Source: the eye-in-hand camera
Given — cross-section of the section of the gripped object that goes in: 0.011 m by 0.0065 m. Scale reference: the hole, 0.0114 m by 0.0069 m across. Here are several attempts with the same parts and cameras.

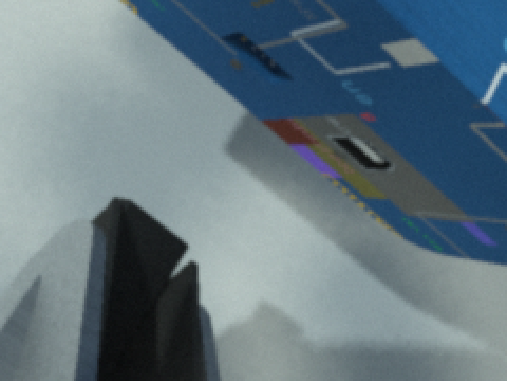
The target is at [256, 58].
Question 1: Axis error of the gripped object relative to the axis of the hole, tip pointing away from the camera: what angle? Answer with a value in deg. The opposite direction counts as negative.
0
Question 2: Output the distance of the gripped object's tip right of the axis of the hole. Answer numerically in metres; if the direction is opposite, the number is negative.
0.0000
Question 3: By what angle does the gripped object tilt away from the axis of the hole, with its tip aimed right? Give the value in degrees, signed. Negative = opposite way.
0

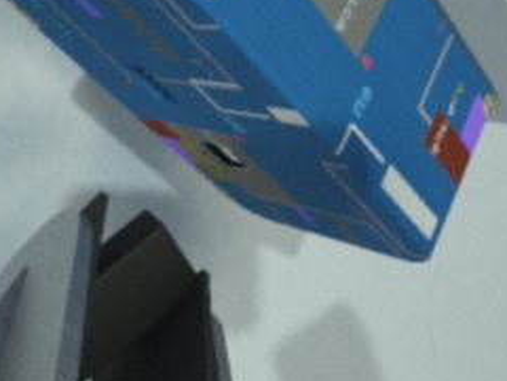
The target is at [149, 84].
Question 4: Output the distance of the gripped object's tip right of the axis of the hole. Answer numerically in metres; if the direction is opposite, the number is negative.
0.0154
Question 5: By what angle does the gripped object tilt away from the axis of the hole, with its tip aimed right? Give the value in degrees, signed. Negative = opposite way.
22

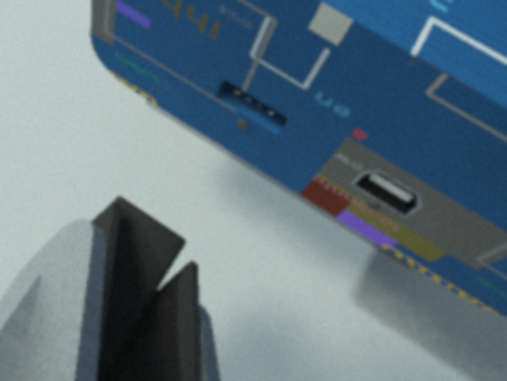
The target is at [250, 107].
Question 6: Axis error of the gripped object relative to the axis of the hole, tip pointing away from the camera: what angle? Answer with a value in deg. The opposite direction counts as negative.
-7
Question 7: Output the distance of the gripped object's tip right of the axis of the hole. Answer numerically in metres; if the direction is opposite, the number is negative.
-0.0031

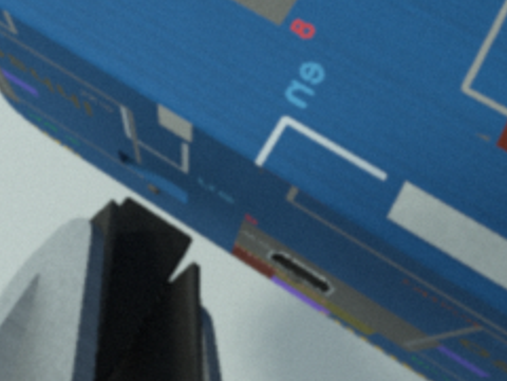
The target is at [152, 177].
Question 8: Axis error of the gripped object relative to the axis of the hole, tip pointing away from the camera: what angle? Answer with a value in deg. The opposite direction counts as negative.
19
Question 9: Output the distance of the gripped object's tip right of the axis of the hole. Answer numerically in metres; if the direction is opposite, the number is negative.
0.0041

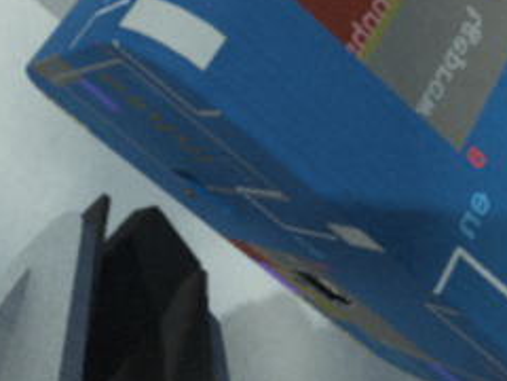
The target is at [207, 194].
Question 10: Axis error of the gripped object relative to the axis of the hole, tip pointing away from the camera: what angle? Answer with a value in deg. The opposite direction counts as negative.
20
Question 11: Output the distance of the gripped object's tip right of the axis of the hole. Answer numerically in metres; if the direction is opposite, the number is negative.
-0.0013
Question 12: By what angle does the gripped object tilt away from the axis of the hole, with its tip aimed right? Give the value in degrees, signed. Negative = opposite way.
8

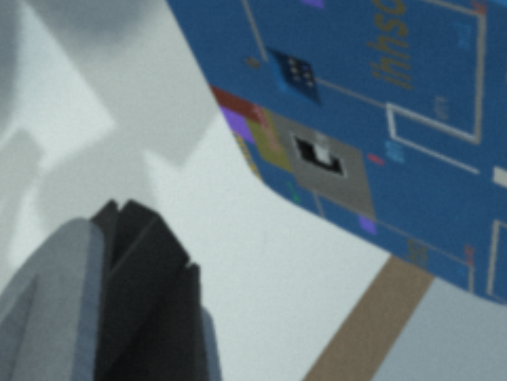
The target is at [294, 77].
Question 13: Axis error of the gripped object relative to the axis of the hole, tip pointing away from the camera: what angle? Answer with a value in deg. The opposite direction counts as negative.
6
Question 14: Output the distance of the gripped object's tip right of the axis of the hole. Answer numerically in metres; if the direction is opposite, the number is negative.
-0.0040
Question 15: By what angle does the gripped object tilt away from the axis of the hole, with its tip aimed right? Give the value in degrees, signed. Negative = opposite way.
5

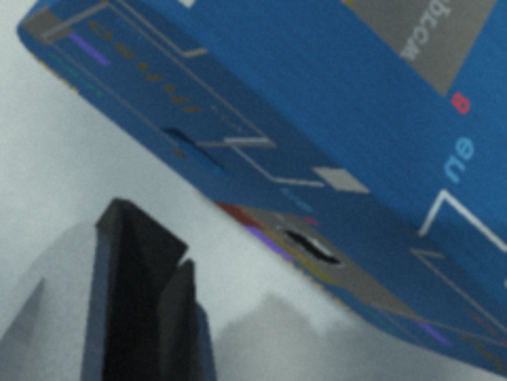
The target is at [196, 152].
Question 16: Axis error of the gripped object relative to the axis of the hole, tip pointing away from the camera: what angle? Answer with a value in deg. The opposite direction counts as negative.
0
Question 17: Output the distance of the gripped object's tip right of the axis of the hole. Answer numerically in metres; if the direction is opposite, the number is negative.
0.0001
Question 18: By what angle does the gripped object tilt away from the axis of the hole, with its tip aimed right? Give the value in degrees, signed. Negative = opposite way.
0

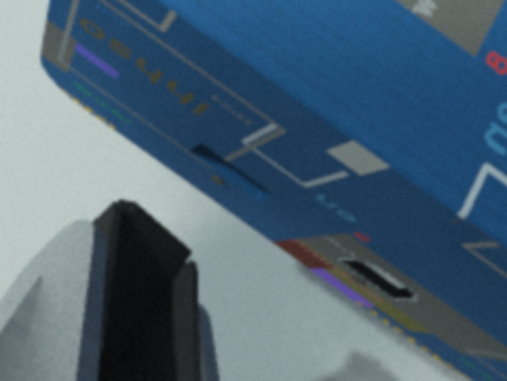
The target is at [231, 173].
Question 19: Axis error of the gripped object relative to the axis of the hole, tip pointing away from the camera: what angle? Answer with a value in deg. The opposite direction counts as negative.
0
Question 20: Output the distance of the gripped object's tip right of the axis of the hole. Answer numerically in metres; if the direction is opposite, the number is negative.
-0.0047
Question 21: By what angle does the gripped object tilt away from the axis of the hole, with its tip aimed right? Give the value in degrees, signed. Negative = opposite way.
3
